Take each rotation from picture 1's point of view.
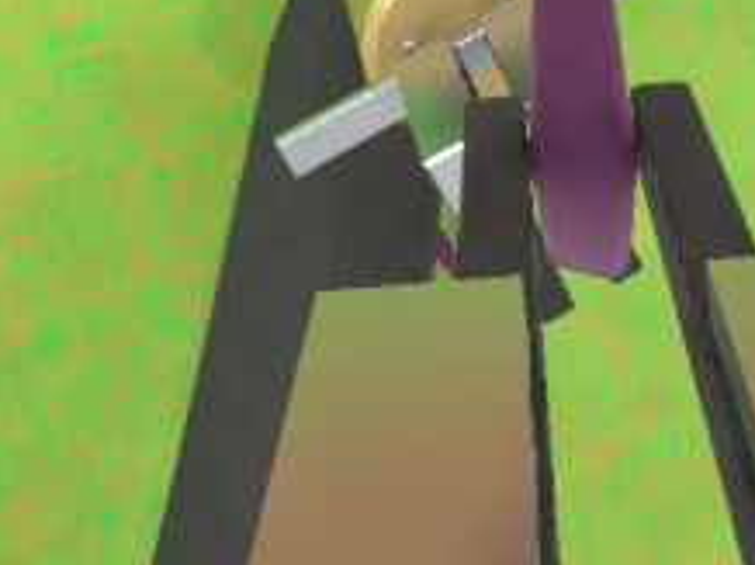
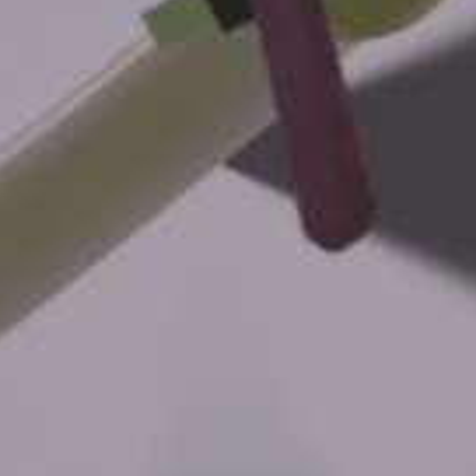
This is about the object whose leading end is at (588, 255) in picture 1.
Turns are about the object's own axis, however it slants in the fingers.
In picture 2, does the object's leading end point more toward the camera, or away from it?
toward

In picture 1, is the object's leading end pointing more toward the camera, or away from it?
away

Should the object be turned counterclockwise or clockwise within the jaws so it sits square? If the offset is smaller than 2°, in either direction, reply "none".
counterclockwise

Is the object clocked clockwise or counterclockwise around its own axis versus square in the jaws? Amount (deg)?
clockwise, 16°
